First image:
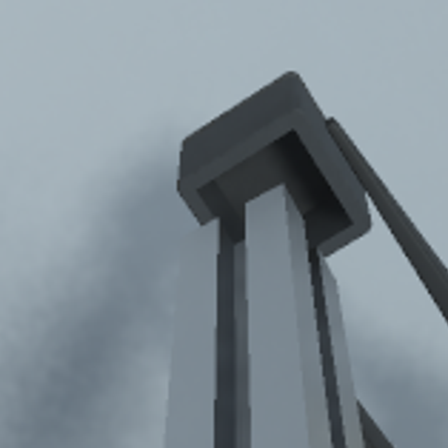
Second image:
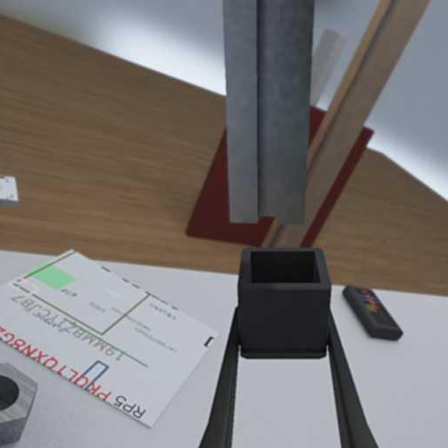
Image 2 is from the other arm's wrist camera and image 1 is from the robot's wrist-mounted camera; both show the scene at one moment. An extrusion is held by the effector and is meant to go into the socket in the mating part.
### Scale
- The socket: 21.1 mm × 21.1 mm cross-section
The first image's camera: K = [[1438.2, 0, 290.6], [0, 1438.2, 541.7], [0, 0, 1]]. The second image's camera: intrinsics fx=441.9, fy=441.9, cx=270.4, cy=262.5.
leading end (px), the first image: (259, 259)
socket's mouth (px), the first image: (275, 207)
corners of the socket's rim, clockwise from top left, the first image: (195, 190), (293, 128), (354, 223), (258, 281)
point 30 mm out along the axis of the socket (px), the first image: (279, 270)
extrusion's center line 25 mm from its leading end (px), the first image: (262, 317)
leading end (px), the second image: (269, 210)
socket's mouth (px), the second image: (283, 266)
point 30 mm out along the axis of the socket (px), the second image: (284, 170)
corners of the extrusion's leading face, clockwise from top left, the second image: (240, 198), (304, 200), (304, 224), (230, 222)
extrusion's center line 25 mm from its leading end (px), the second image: (270, 120)
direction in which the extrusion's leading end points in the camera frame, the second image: [-0.01, 0.89, 0.45]
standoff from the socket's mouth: 18.3 mm
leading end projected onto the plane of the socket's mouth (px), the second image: (269, 267)
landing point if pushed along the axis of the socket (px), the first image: (258, 221)
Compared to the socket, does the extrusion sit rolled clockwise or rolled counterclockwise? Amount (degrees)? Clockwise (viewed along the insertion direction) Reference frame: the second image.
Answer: 4° clockwise
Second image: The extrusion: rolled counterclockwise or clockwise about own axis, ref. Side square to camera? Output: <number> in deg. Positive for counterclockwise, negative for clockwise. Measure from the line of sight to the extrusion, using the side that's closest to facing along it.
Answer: -4
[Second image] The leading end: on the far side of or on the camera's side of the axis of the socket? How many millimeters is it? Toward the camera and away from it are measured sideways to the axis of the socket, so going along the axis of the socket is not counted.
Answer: 0.7 mm to the camera's side
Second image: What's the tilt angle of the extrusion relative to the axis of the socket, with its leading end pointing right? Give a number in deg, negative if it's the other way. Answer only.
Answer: -1
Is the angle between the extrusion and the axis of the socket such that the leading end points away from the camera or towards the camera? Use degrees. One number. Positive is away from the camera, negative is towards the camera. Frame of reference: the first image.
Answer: 1
